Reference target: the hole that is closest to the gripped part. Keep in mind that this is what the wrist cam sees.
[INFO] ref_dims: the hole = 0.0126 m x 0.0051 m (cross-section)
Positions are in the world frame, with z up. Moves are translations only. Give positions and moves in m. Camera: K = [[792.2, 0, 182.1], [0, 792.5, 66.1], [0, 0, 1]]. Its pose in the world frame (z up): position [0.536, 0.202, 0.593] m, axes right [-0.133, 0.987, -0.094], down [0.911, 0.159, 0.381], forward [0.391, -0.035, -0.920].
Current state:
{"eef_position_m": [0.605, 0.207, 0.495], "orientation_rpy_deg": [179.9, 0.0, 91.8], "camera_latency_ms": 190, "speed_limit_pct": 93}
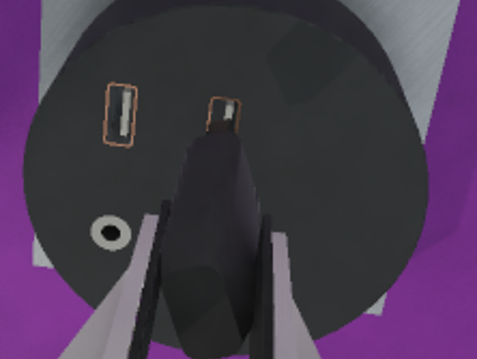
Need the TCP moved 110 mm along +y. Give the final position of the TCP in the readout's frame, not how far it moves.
[0.605, 0.317, 0.495]
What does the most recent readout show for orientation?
[179.9, 0.0, 91.8]
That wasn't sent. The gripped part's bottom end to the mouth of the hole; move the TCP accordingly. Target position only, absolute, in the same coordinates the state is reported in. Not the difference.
[0.605, 0.205, 0.488]
